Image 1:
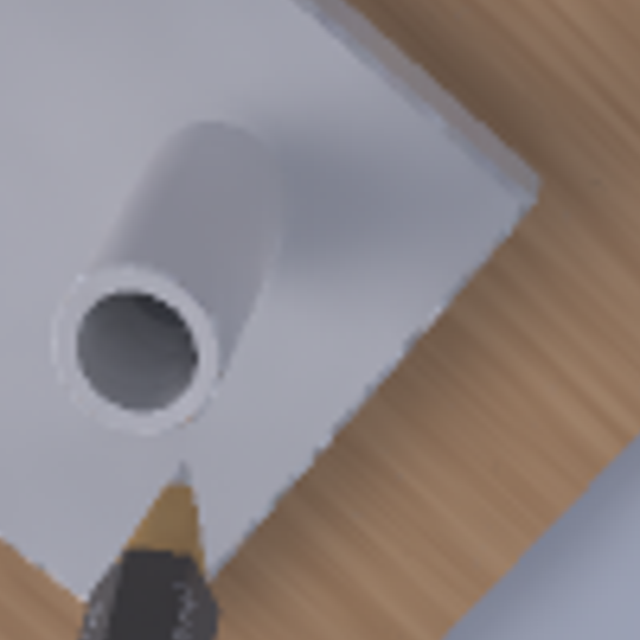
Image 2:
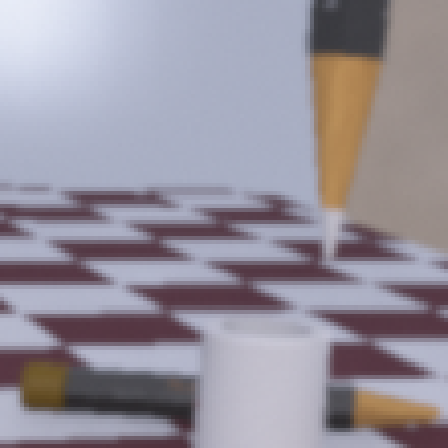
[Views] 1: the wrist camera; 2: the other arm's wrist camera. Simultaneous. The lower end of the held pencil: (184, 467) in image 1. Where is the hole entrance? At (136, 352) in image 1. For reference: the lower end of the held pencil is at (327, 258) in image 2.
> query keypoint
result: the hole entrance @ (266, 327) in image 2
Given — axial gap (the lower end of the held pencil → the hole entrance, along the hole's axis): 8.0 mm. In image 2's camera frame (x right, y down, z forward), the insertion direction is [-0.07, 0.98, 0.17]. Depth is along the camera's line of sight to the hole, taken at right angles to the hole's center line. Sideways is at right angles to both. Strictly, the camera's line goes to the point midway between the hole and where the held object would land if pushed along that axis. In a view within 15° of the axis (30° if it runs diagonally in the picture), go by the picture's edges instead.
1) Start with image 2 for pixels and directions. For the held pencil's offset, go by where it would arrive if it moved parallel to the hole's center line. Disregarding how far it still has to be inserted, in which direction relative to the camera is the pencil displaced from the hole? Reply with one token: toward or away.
away
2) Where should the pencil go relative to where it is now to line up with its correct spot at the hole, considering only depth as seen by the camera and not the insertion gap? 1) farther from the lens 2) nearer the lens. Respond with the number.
2
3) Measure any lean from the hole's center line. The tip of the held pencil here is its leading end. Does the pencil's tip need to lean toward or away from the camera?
It needs to lean away from the camera.
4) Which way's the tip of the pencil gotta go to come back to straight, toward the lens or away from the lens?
Away
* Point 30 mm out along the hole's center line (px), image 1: (61, 497)
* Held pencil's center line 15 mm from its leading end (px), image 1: (167, 547)
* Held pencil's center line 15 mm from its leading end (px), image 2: (338, 136)
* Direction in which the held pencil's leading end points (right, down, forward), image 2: [-0.09, 0.99, 0.08]
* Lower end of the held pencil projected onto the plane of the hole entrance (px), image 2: (323, 322)
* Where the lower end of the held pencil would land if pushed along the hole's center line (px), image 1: (200, 430)
